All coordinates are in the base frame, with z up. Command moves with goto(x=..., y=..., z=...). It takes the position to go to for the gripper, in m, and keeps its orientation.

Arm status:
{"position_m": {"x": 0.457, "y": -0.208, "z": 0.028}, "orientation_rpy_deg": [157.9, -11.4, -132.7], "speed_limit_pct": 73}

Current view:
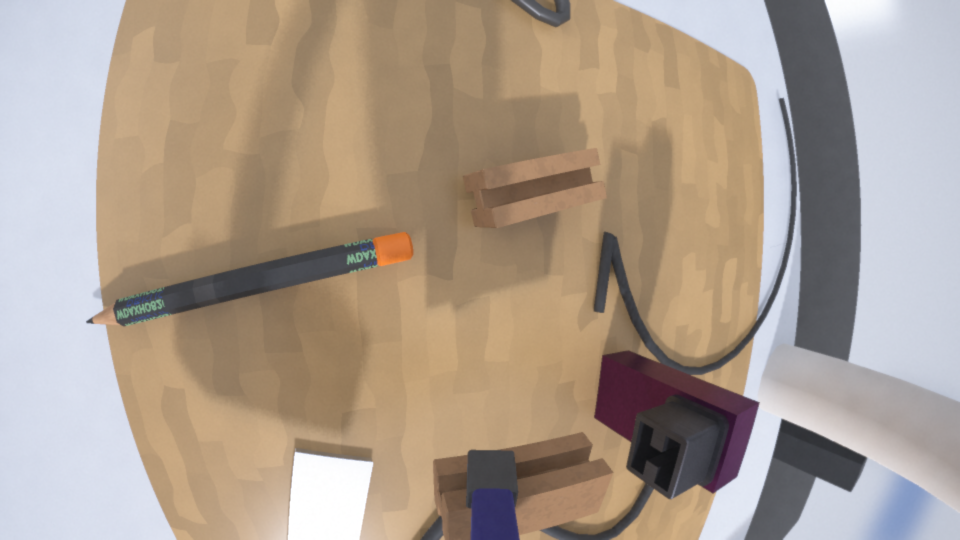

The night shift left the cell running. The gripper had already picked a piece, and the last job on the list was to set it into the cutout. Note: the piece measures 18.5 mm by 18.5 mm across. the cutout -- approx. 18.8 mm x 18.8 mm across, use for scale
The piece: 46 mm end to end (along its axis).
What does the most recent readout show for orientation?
[157.9, -11.4, -132.7]
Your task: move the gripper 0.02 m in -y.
goto(x=0.457, y=-0.228, z=0.028)
